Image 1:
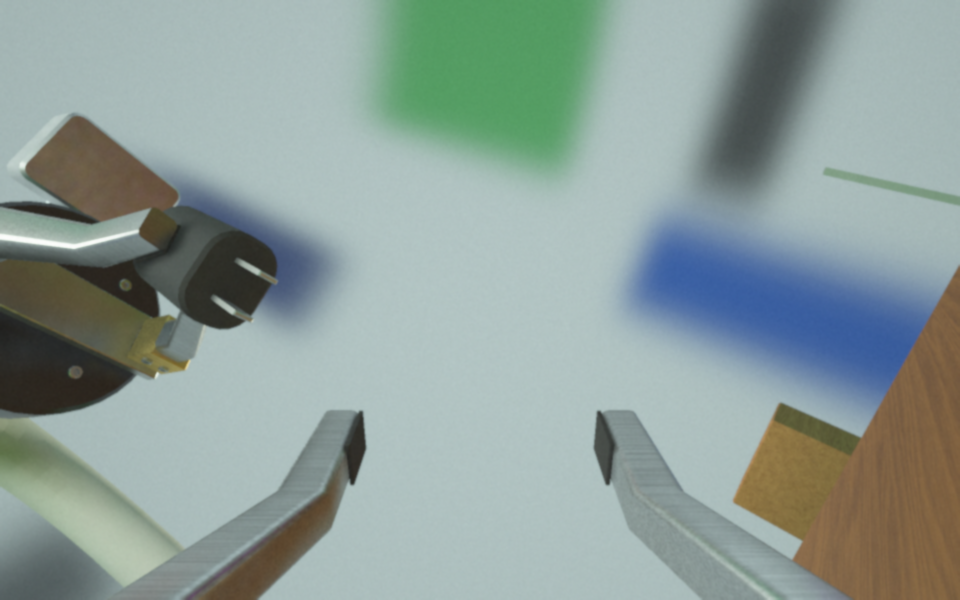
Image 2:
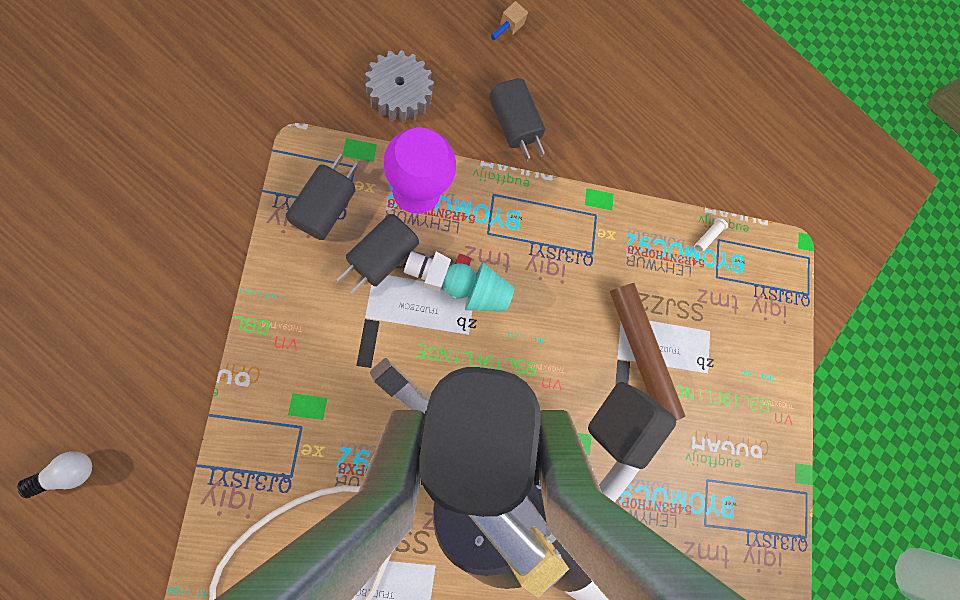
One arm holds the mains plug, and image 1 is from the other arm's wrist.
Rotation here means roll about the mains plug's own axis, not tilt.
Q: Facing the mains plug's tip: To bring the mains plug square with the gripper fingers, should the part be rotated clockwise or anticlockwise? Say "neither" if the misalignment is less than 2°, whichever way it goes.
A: Clockwise
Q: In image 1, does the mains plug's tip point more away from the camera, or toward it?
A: Toward
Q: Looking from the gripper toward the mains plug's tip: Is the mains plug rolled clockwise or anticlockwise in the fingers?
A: Clockwise
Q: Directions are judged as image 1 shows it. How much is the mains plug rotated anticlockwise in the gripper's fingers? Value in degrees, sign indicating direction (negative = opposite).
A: 8
